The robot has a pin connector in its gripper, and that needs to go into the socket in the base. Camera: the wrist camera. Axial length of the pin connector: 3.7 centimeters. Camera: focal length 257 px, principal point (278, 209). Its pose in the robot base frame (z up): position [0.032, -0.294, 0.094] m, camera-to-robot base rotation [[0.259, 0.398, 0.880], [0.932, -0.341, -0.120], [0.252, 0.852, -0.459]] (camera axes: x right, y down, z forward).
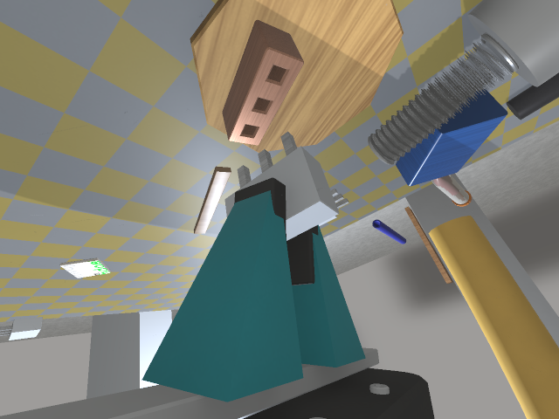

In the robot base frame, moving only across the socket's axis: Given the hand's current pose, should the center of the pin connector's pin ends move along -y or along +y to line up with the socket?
+y
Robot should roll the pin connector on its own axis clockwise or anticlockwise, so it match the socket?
anticlockwise
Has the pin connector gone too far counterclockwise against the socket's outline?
No
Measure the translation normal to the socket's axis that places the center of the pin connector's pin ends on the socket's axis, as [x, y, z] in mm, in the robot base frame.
[-18.9, 6.6, 0.0]
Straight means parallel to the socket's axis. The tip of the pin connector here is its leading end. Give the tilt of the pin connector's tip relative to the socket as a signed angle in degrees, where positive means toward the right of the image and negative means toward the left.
+2°
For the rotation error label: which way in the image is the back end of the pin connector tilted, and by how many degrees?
Left, 2°
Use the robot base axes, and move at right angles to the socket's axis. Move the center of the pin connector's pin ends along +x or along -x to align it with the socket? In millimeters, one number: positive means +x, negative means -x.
-19
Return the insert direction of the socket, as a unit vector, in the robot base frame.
[0.00, 0.00, -1.00]
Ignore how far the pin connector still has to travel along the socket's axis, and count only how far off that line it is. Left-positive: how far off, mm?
5 mm
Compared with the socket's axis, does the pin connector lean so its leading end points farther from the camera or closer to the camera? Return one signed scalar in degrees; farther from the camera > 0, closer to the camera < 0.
4
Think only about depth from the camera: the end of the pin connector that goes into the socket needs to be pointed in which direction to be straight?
Toward the camera
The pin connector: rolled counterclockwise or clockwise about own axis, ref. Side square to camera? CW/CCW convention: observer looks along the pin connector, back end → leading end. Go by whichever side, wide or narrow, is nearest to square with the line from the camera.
Counterclockwise
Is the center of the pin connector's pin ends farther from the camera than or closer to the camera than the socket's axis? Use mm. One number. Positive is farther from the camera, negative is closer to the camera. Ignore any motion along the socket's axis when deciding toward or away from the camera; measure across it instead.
19
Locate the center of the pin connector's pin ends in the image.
(263, 153)
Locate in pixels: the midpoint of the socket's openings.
(262, 106)
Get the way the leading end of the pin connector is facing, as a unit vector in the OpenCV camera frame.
[-0.20, -0.83, 0.52]
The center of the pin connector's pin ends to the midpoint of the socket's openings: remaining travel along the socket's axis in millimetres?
4 mm
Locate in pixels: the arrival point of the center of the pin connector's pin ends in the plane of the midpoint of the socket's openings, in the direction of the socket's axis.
(261, 146)
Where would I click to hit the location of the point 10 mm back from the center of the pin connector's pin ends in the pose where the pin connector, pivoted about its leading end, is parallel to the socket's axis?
(269, 172)
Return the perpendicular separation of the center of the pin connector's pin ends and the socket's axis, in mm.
20 mm
